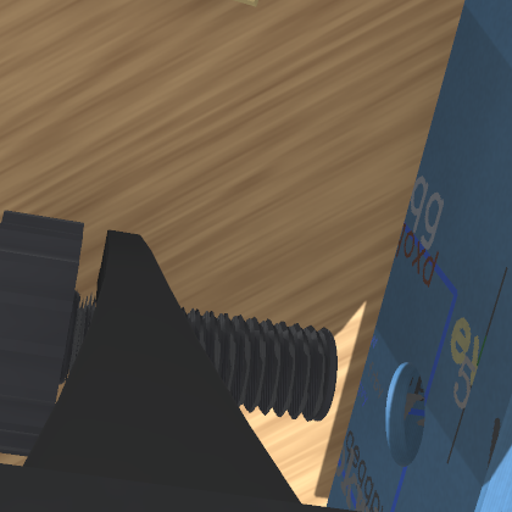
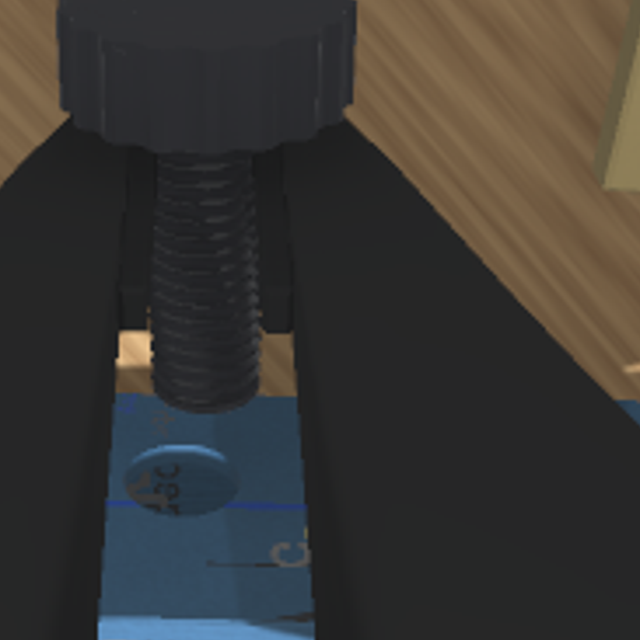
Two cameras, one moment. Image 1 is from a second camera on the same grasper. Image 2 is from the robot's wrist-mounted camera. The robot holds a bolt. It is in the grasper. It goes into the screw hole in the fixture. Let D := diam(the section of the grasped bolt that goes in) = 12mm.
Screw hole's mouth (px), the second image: (181, 479)
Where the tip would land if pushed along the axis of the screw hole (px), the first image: (404, 386)
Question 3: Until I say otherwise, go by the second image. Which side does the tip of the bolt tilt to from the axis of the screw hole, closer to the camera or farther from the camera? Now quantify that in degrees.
1° closer
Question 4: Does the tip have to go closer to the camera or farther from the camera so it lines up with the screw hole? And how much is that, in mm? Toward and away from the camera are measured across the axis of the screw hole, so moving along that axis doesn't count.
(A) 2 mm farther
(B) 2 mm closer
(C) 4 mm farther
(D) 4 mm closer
B
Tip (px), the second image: (205, 386)
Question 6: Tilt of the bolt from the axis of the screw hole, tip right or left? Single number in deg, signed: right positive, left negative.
0
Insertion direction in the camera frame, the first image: [0.98, 0.17, 0.13]
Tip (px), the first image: (324, 374)
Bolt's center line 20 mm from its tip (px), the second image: (205, 221)
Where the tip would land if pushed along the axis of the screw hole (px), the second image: (205, 467)
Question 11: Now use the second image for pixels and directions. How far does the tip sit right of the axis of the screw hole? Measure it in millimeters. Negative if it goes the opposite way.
3
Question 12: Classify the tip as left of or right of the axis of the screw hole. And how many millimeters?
3 mm right
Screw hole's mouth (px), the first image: (404, 413)
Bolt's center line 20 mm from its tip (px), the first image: (172, 352)
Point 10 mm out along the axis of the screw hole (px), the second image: (181, 404)
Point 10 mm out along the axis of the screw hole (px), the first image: (330, 403)
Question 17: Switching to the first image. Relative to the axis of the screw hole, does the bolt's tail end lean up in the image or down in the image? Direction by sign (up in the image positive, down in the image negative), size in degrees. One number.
0
